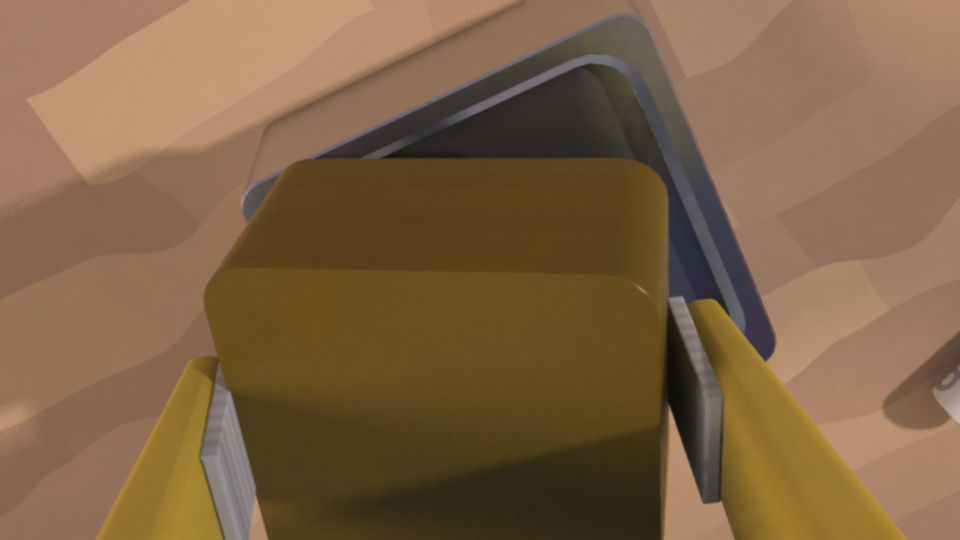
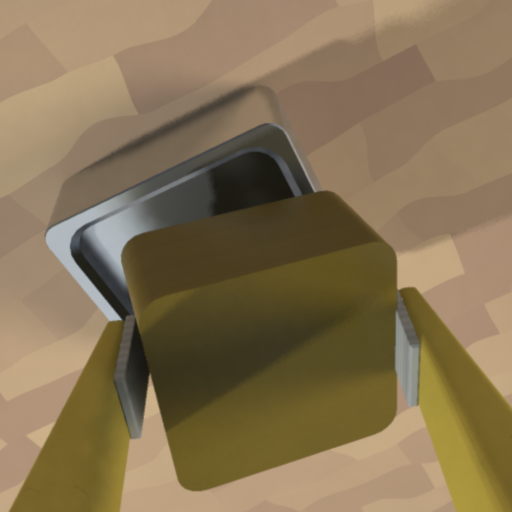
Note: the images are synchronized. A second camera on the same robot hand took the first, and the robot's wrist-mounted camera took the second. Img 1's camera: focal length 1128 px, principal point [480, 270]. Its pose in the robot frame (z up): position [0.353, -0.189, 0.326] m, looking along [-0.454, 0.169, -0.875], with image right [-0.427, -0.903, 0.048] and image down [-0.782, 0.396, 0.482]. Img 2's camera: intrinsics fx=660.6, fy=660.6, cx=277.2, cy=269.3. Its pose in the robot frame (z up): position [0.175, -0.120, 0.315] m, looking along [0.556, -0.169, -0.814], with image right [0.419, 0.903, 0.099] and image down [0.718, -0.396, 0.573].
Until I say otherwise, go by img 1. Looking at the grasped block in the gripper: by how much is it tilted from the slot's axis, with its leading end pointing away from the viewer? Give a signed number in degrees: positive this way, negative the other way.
-3.4
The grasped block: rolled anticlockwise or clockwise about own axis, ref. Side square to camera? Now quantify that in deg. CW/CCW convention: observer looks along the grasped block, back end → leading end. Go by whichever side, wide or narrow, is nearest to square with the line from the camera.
18.7° anticlockwise
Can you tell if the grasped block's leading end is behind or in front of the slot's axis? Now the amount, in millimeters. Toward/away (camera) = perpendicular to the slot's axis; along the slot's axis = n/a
1 mm in front
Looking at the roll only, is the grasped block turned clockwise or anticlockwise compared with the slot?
clockwise
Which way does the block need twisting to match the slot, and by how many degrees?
Counterclockwise, 20.2°
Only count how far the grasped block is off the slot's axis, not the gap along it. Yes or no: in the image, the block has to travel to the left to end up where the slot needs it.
No
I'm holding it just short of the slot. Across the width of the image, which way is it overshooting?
To the left.
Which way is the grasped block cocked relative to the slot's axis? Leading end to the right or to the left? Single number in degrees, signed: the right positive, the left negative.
13.3
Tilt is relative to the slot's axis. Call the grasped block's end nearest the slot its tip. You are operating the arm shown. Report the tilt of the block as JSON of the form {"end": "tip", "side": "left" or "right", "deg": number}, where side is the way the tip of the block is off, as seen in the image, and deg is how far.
{"end": "tip", "side": "right", "deg": 13.3}
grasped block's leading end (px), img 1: [480, 323]
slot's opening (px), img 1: [521, 281]
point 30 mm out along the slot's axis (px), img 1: [539, 390]
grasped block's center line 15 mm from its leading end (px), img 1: [461, 388]
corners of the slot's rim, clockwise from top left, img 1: [277, 210], [618, 52], [744, 346], [441, 469]
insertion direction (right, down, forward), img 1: [-0.05, -0.48, 0.87]
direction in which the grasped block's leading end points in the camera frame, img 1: [0.18, -0.55, 0.82]
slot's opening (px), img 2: [218, 276]
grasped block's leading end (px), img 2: [248, 307]
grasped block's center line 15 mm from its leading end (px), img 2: [266, 341]
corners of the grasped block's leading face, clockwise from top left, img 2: [115, 239], [343, 185], [351, 361], [161, 418]
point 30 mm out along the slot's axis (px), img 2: [221, 352]
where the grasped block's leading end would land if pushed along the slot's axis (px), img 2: [244, 277]
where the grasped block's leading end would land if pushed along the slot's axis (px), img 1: [476, 279]
